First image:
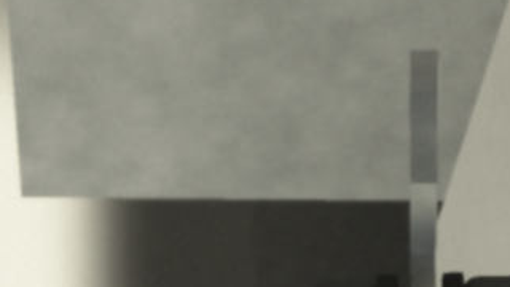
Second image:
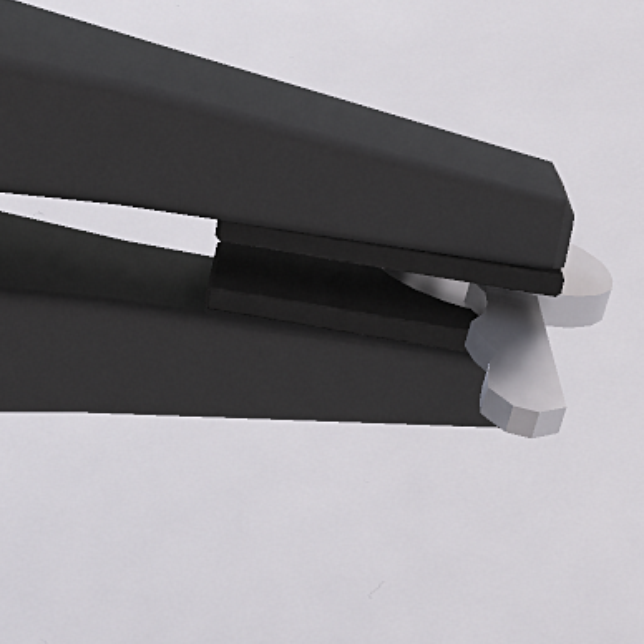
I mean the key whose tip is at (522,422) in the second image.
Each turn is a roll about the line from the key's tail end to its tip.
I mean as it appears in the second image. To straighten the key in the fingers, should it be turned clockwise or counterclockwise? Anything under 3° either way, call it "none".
counterclockwise
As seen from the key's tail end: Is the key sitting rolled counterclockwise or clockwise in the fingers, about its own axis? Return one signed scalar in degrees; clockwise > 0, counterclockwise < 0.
-5.0
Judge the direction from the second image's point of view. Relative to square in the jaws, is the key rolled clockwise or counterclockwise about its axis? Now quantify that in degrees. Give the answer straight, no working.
clockwise, 5.0°
